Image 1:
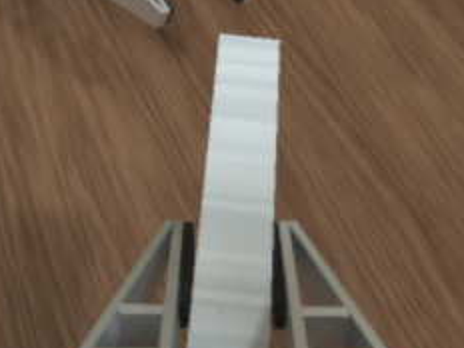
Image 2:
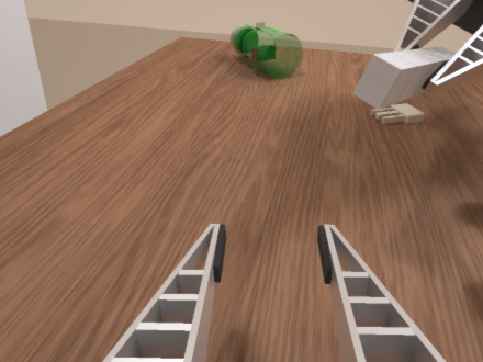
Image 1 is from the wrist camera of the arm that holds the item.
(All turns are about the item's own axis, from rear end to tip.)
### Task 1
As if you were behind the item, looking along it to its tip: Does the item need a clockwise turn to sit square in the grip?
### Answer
no
